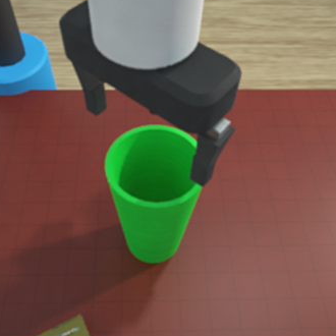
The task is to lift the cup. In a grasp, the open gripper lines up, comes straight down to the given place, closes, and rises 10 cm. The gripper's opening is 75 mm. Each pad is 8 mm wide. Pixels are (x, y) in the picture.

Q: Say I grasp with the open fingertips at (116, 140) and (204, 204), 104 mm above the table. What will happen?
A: It's held firmly, and lifts cleanly.
